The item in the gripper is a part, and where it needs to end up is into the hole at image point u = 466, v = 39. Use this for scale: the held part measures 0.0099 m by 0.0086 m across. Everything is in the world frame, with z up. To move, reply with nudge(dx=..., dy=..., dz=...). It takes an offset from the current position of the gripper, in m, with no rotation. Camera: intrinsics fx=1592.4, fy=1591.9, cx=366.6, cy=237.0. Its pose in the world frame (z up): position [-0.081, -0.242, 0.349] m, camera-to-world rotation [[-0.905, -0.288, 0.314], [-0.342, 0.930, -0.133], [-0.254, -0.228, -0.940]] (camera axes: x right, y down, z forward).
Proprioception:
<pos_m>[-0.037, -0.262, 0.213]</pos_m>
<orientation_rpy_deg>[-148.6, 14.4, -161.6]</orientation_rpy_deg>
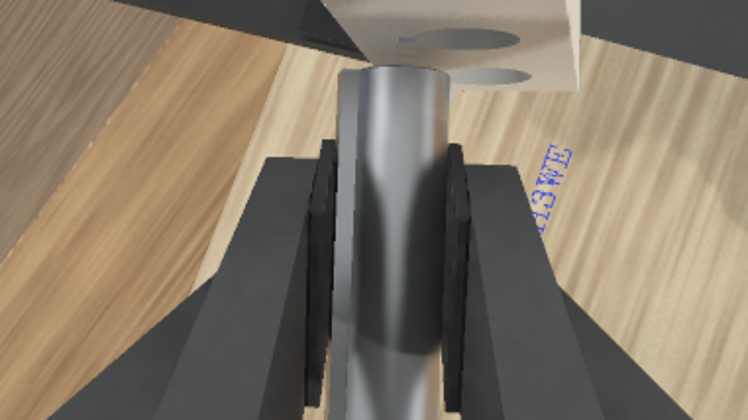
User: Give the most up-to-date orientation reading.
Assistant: [-148.6, 14.4, -161.6]

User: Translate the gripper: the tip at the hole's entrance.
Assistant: nudge(dx=-0.007, dy=-0.002, dz=0.008)
